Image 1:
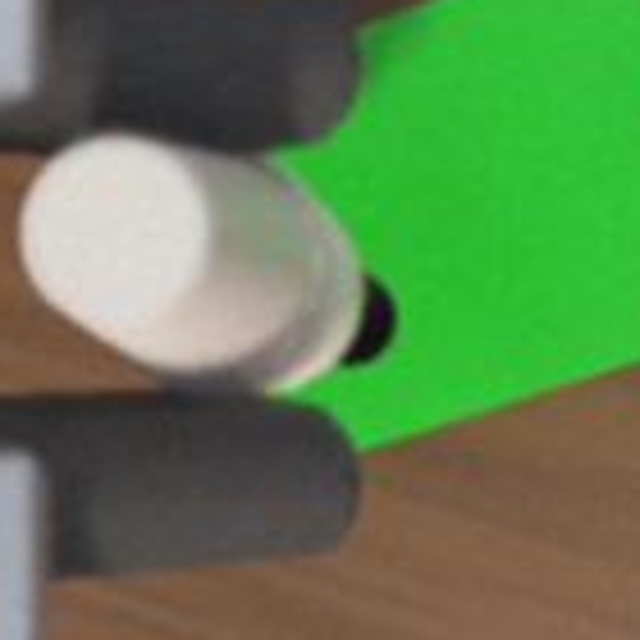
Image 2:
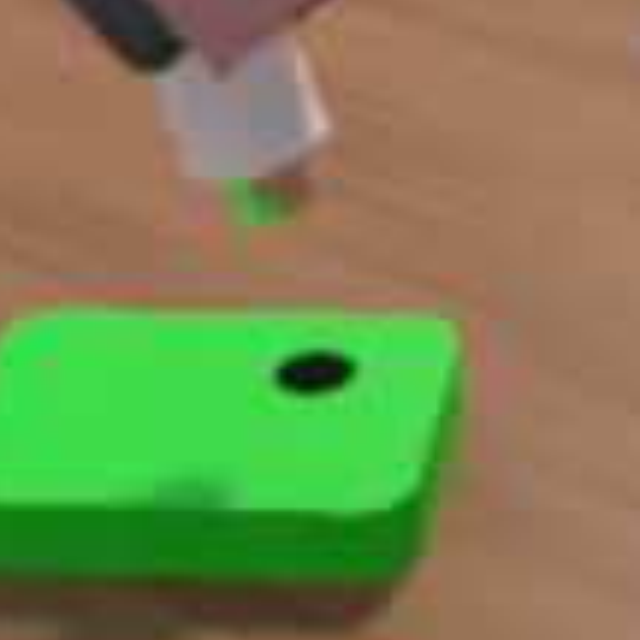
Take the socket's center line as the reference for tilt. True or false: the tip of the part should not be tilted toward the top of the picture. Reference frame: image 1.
False

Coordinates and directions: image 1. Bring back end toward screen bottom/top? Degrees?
Toward screen bottom, 3°

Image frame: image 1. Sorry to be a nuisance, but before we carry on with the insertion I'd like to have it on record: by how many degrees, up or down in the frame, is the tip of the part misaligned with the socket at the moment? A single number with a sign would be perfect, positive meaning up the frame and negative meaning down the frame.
-3°

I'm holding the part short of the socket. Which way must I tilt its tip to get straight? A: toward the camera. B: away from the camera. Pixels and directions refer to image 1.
A

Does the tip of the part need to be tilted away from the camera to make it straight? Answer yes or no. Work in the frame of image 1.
no

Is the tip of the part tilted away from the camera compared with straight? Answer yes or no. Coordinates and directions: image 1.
yes

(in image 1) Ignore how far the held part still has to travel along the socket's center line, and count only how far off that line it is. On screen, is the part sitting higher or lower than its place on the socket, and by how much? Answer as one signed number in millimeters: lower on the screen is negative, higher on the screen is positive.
+2.5 mm
